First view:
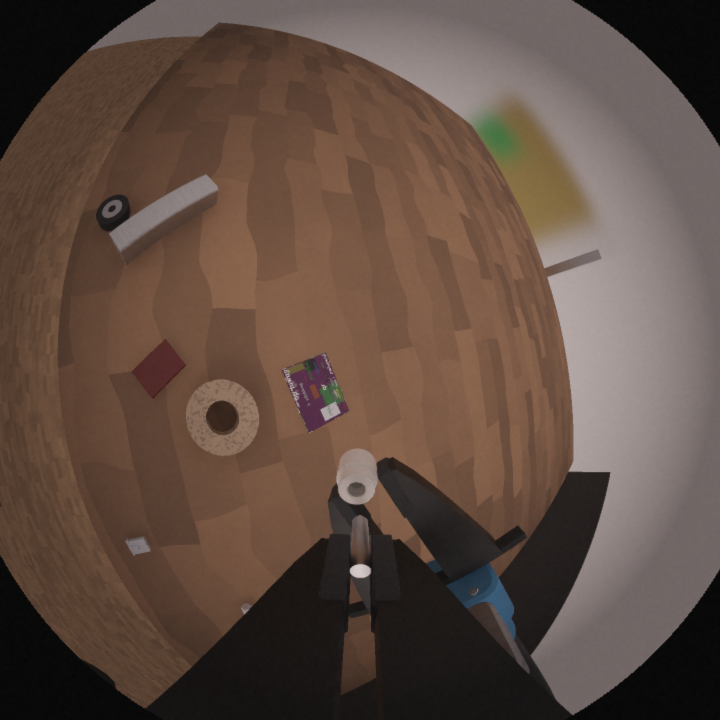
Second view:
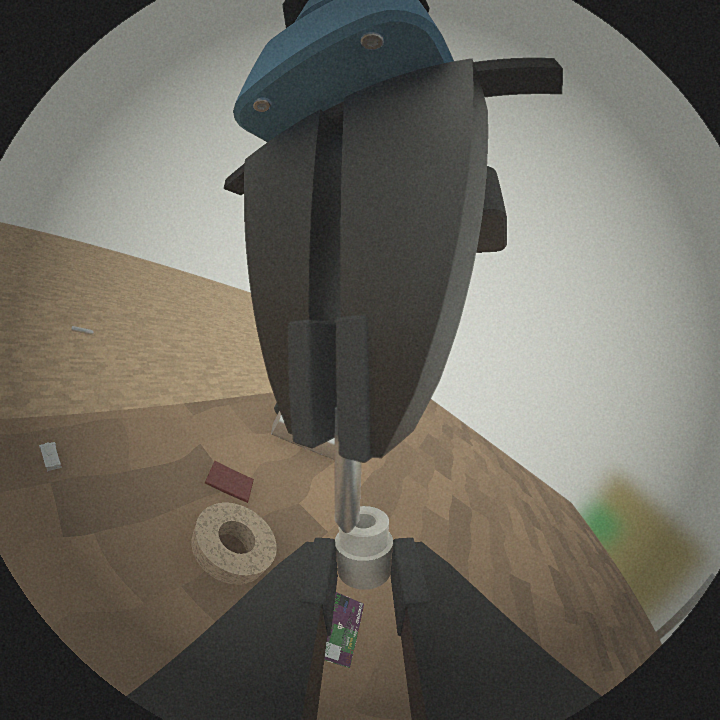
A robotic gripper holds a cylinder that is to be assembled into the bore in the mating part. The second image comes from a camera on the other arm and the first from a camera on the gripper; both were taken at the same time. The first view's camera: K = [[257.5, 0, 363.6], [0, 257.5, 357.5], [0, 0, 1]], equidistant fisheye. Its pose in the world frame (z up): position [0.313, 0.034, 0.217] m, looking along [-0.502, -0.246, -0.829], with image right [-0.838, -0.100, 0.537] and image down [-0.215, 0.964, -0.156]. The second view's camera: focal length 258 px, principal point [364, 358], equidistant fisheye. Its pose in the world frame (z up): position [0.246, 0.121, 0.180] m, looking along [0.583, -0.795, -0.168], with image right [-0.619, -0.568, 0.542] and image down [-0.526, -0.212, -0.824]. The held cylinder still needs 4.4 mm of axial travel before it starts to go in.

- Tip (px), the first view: [360, 517]
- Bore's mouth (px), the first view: [356, 490]
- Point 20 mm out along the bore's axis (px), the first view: [354, 520]
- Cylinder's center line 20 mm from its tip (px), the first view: [360, 548]
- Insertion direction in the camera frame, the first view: [0.00, -0.02, 1.00]
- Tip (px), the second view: [346, 530]
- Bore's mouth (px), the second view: [363, 519]
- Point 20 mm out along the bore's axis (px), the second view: [362, 459]
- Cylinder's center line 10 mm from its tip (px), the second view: [347, 497]
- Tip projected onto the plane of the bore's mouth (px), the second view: [347, 542]
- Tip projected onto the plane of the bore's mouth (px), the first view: [360, 511]

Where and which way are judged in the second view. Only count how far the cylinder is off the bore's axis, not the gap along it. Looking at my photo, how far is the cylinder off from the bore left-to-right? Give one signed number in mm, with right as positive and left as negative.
-4 mm

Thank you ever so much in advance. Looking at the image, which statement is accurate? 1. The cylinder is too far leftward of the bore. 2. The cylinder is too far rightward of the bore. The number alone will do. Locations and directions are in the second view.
1

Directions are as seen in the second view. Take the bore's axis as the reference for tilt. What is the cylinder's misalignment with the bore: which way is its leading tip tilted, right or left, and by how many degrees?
Left, 2.9 degrees

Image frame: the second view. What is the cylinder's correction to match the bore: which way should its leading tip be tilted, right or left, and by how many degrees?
Right, 2.9 degrees

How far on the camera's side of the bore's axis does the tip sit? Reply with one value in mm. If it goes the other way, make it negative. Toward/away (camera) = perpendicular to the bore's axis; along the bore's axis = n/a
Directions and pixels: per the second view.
10

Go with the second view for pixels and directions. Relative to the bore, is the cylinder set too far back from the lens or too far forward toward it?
Too far forward toward the lens, 10 mm.

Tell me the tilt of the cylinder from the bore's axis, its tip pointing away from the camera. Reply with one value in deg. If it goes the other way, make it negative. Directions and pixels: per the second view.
-2.9

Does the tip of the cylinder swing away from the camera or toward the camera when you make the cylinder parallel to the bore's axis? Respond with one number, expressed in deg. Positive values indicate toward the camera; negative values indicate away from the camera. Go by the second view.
-2.9
